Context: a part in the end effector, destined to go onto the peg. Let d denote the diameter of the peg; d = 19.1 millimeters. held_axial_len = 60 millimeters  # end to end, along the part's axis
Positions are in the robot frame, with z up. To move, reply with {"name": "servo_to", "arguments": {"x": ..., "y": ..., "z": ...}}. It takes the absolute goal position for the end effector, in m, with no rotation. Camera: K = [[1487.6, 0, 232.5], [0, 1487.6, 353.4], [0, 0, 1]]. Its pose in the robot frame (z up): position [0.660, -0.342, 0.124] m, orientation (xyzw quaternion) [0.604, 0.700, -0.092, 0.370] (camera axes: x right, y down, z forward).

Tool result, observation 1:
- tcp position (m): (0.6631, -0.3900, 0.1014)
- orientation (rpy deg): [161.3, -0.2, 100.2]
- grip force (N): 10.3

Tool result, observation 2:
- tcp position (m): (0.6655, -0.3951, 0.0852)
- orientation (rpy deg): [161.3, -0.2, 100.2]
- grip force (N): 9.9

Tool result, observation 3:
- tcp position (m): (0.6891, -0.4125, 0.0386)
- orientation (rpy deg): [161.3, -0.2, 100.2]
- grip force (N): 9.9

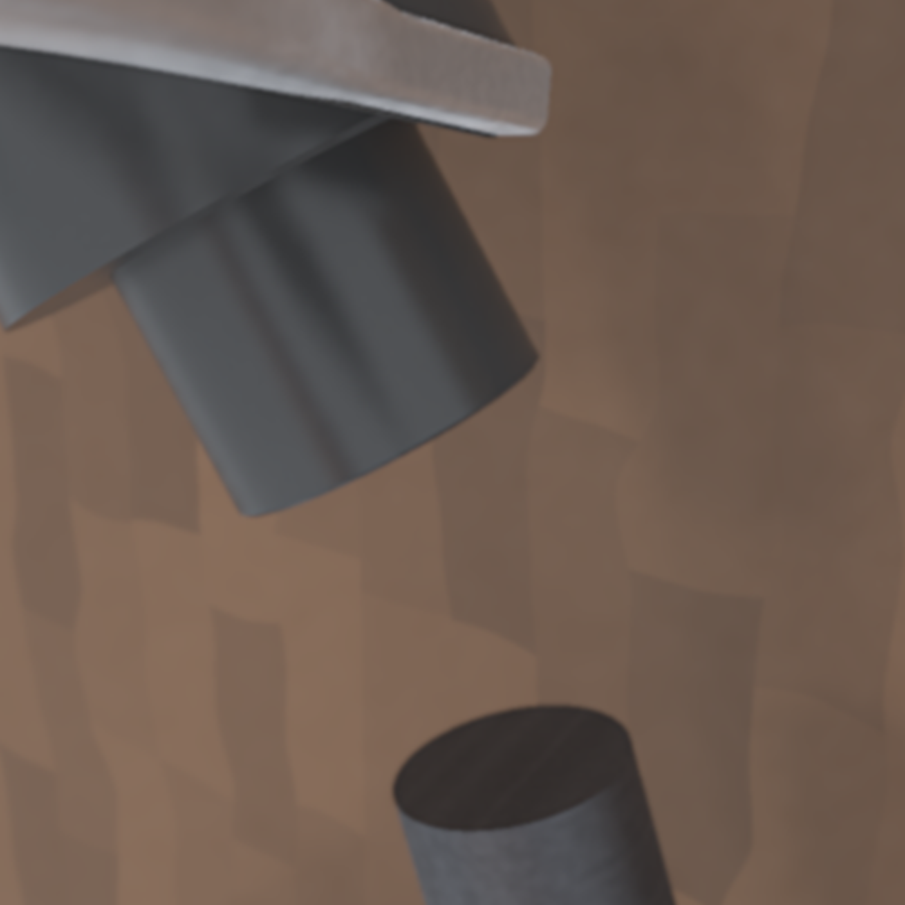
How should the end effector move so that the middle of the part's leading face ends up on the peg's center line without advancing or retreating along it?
{"name": "servo_to", "arguments": {"x": 0.6888, "y": -0.4118, "z": 0.0364}}

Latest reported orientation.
[161.3, -0.2, 100.2]

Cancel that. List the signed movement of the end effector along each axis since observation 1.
(0.0260, -0.0225, -0.0628)
